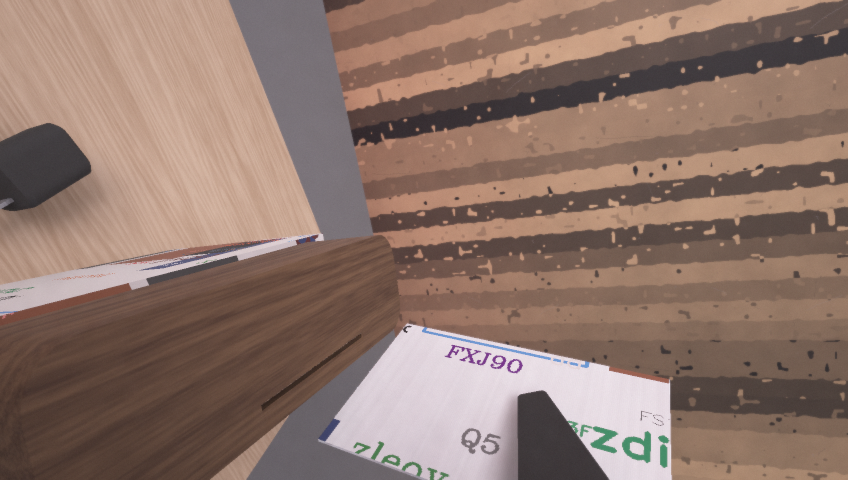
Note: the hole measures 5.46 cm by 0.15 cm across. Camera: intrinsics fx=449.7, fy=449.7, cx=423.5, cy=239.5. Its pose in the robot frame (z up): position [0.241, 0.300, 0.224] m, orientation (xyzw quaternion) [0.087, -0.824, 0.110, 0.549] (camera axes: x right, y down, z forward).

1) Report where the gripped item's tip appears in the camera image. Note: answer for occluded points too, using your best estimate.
[368, 373]
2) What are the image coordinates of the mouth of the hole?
[321, 365]
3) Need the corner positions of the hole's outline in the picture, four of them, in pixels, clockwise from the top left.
[264, 403], [361, 334], [361, 338], [265, 409]
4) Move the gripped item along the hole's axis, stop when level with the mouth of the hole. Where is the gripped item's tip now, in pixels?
[333, 372]
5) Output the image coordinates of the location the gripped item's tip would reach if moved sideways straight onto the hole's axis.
[358, 366]
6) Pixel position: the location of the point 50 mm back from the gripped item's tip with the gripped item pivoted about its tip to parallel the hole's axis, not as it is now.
[525, 377]
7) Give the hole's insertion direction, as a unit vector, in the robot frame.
[0.00, 0.00, -1.00]
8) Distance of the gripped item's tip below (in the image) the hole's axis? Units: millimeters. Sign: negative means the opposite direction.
2.2
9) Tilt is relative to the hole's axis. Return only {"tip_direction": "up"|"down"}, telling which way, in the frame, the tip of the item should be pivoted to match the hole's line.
{"tip_direction": "down"}
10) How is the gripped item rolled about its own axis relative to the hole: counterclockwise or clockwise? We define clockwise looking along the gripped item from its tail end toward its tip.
Counterclockwise
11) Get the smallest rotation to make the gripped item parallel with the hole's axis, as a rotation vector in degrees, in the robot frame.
[12, 0, 0]
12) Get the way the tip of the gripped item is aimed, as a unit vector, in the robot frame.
[0.00, -0.20, -0.98]
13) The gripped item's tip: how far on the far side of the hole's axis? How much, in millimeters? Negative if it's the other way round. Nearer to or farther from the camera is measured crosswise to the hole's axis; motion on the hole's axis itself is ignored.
6.9
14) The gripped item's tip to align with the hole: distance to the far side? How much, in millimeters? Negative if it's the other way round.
-6.9
